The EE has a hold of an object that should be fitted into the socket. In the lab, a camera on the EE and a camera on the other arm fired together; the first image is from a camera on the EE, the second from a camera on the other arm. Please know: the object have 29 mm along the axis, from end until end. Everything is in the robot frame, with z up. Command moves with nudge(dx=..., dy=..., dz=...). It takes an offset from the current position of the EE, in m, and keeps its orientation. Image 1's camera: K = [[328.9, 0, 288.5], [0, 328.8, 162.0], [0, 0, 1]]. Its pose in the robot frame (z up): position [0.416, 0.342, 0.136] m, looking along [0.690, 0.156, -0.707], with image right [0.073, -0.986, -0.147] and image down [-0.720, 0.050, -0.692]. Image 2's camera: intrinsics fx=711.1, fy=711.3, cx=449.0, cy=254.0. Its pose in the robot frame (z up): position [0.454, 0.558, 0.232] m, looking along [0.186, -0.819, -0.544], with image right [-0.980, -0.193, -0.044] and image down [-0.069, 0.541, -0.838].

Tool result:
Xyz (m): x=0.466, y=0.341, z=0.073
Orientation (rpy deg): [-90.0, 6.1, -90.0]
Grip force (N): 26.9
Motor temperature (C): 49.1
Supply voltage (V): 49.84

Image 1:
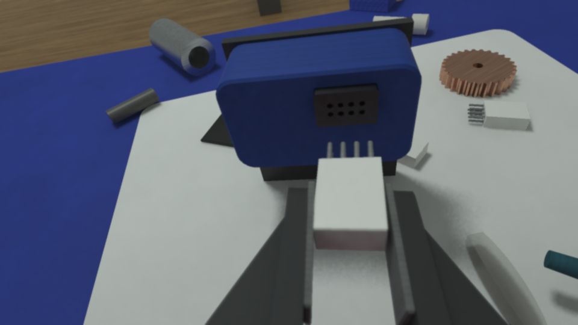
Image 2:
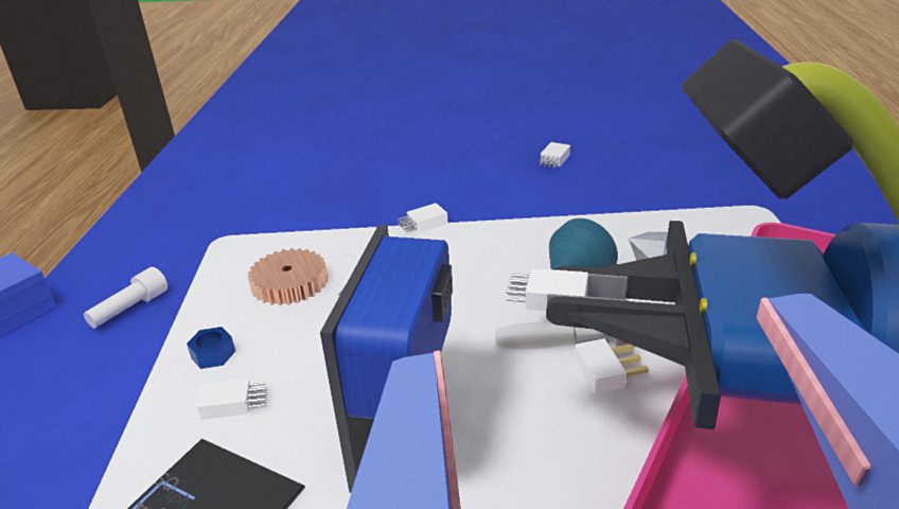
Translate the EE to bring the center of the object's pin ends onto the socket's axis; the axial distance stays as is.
nudge(dx=0.000, dy=0.000, dz=-0.005)

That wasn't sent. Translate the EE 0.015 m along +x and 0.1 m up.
nudge(dx=0.015, dy=0.000, dz=0.100)

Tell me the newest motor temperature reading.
49.1 C
